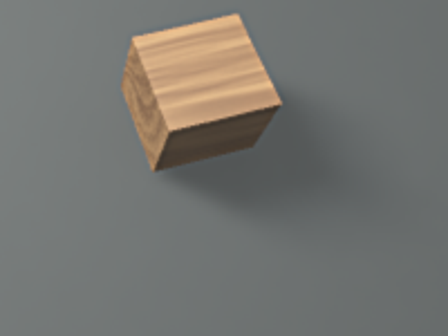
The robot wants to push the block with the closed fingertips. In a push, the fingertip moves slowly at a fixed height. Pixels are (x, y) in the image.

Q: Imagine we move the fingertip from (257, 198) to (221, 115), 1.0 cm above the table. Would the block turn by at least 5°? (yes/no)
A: yes
